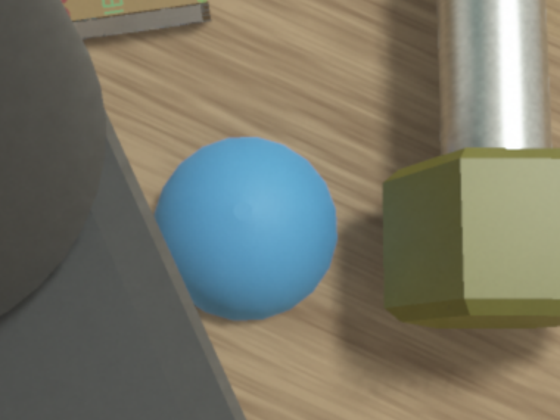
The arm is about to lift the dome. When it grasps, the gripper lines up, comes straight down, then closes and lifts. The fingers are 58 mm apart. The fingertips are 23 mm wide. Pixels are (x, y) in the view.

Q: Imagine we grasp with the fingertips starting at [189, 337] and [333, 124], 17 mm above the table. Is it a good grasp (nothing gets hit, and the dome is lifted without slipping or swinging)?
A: No
